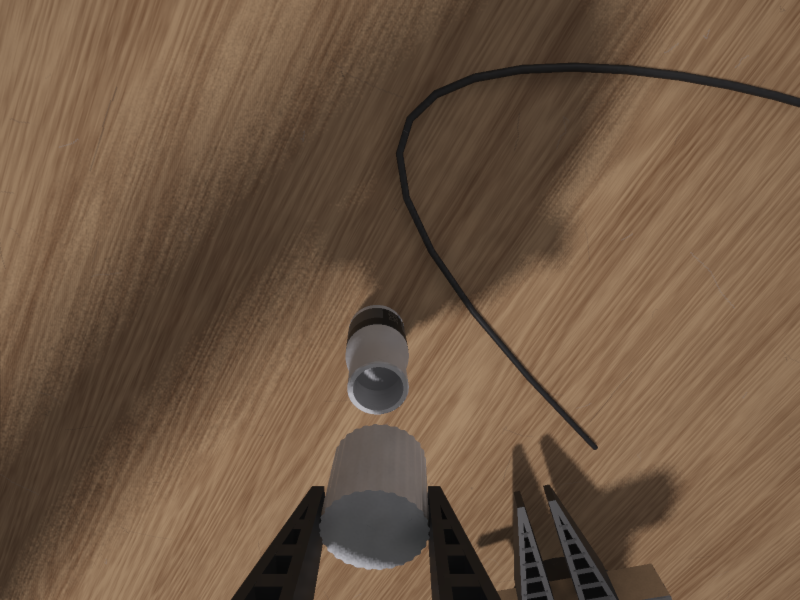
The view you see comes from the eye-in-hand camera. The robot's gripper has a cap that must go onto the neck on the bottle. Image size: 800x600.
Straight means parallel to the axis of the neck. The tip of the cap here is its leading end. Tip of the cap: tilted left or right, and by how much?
Right by 5°

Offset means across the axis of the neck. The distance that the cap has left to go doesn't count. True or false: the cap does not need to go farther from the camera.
True

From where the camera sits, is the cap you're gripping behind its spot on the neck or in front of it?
Behind

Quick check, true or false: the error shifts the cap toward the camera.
False
